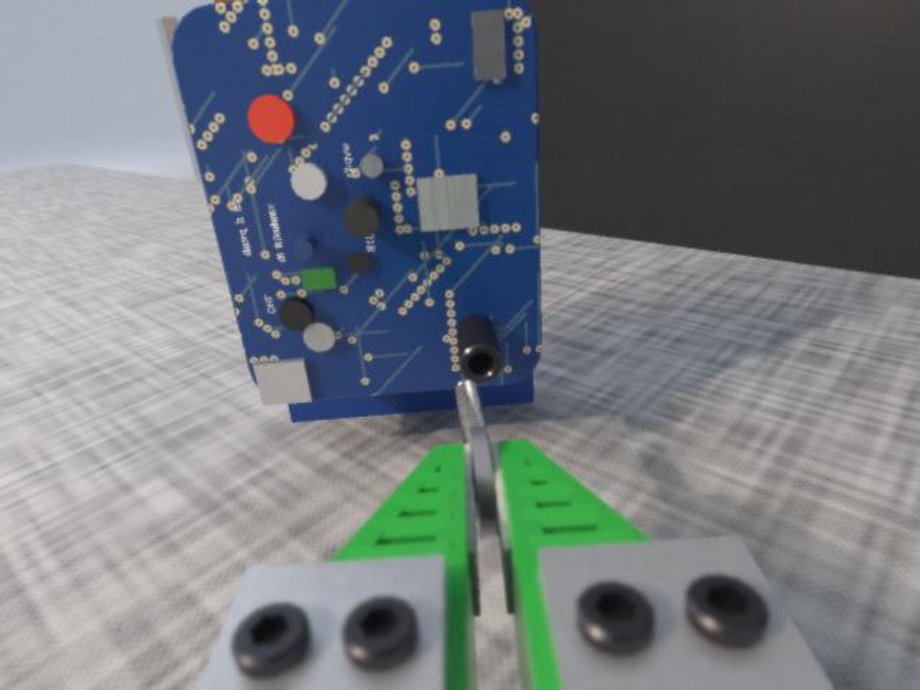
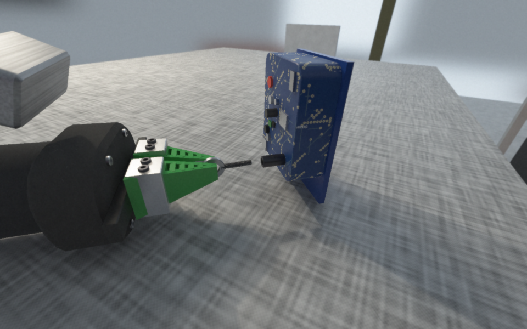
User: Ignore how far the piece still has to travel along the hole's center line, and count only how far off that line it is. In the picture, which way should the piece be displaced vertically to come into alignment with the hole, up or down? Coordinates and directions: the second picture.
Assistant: Down

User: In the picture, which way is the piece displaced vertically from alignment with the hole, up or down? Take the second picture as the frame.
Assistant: Up

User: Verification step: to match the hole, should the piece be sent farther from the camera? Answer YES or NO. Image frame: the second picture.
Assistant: NO
